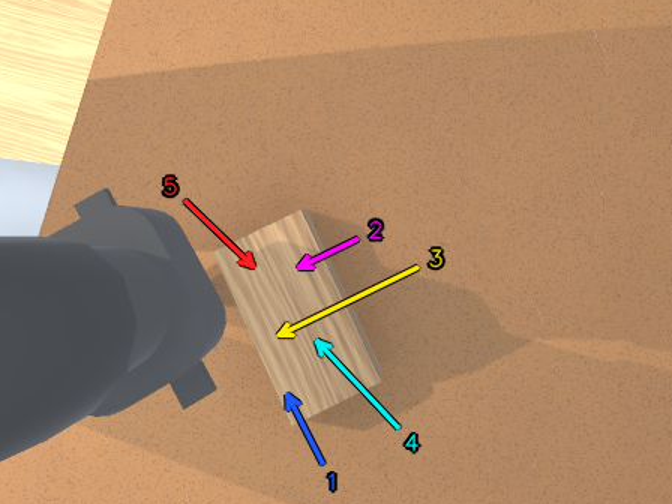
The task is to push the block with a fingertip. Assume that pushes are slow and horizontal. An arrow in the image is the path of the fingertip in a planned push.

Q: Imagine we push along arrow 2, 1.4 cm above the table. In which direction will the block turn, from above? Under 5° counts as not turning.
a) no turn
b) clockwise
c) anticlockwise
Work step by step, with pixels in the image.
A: The push goes from (357, 239) to (299, 267).
In the image, it goes mostly left.
The center of mass is at (299, 312).
The push's line passes above the center of mass.
Pushing left, above the center of mass, turns it counterclockwise.
Answer: c
